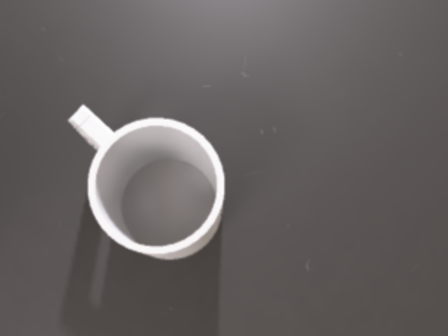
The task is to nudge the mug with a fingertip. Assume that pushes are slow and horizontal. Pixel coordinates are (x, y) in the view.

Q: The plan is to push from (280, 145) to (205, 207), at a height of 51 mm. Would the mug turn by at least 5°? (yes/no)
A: yes
